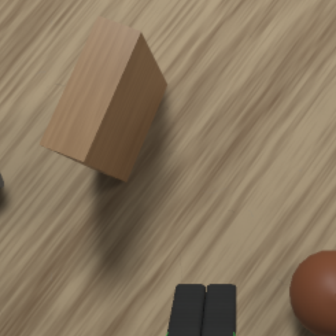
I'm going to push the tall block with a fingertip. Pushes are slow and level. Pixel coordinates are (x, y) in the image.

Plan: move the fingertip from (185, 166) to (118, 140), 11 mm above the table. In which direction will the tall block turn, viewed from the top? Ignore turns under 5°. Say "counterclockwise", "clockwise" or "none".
clockwise

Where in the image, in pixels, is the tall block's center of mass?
(114, 109)

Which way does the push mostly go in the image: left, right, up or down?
left
